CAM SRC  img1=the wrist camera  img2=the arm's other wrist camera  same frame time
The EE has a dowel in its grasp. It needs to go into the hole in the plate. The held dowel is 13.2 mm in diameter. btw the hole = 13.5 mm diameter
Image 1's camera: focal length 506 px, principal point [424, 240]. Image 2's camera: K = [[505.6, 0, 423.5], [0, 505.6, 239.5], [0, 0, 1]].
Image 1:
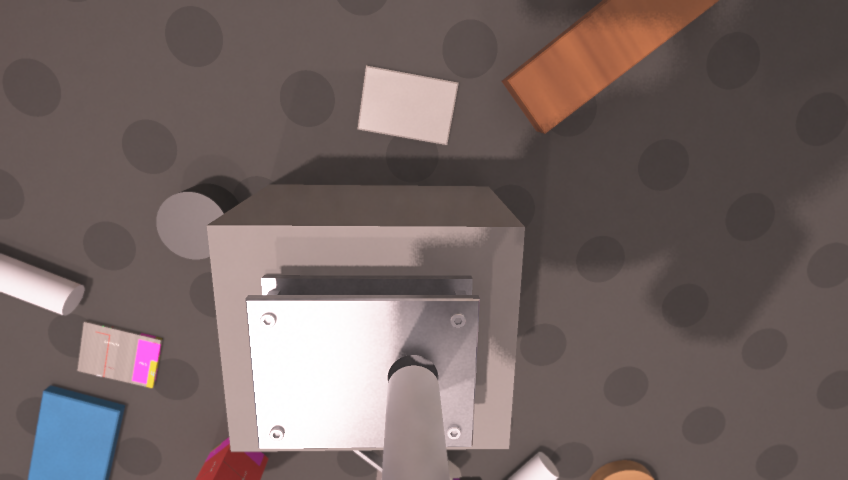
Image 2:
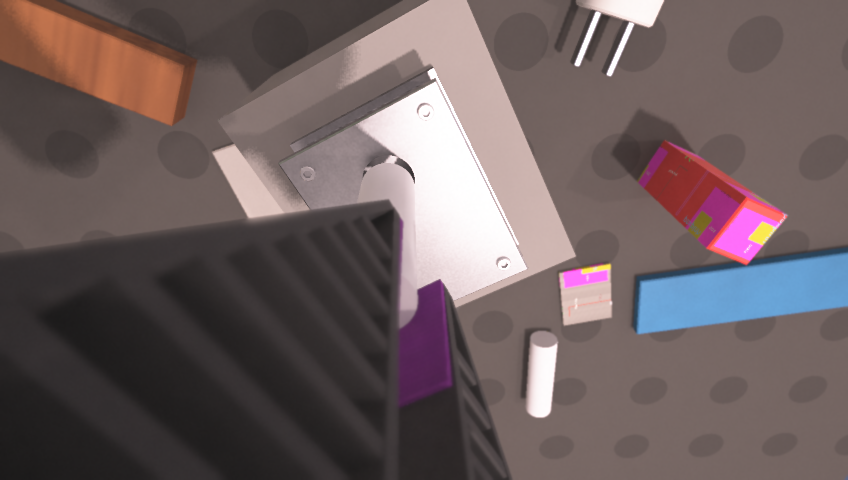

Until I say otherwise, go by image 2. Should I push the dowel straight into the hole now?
Yes. It's lined up and straight, so slide it straight in.
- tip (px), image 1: [413, 388]
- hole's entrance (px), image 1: [413, 377]
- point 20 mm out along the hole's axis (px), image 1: [414, 425]
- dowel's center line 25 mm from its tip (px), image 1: [415, 456]
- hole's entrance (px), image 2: [388, 180]
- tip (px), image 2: [387, 188]
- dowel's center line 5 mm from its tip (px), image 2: [387, 196]
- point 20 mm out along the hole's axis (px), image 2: [385, 214]
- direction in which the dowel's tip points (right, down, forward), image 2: [-0.03, -0.48, 0.88]
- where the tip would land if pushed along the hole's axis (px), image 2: [388, 180]
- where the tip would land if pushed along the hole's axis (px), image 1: [413, 377]
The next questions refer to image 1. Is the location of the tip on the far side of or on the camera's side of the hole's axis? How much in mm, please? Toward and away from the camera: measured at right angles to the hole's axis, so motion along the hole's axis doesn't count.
0 mm
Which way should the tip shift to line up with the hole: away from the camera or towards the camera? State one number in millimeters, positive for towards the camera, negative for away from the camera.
0
